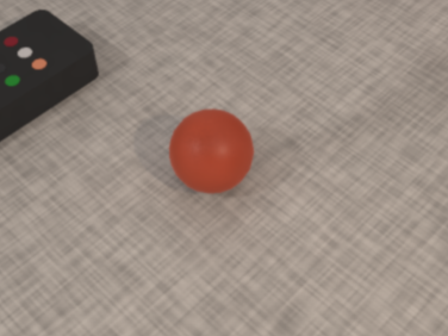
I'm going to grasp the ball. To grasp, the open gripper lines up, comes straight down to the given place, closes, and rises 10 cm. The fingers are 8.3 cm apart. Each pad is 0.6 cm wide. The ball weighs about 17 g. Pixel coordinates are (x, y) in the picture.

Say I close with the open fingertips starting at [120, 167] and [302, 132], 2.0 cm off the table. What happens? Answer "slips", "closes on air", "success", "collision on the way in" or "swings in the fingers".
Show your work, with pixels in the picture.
Way in: clear.
The fingers overlap it by 1.7 cm from their tips.
Width at the pads: 3.7 cm
Once gripped, the pads press on it about 10° from head-on.
Weight: about 17 g
Center of mass: [211, 151], 0.1 cm horizontally from the middle of where it's gripped
The pads can hold that.
Answer: success
